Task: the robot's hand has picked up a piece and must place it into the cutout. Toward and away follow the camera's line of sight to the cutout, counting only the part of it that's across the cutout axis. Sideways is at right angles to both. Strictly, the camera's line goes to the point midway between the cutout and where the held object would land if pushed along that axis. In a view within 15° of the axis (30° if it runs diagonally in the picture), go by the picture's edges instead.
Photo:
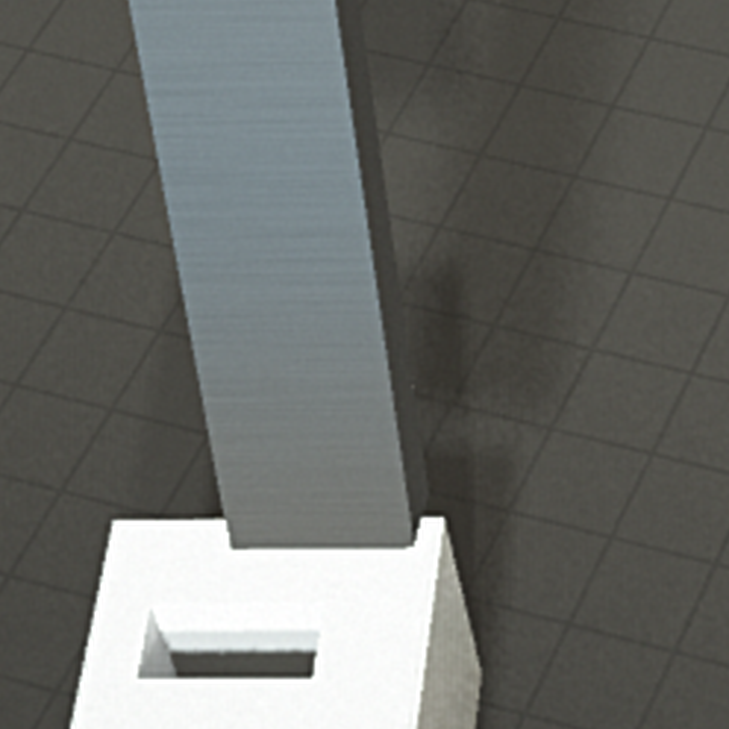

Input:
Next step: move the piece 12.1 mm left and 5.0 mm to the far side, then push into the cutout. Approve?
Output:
Not yet. Tilt the piece's upper end 6 degrees left and 16 degrees to the near side, pivoting on its leading end. Then make that move, and slide it straight in.

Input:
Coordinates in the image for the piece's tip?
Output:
[330, 522]

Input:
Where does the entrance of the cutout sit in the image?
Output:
[231, 640]

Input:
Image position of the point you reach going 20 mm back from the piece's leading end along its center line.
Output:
[300, 338]

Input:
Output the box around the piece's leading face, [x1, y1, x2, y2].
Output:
[230, 494, 428, 550]

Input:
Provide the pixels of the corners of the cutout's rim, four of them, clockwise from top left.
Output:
[150, 603], [325, 602], [313, 678], [135, 679]

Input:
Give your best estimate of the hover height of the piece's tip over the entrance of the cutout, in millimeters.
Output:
19.2

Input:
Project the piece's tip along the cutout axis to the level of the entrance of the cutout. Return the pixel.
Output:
[365, 642]
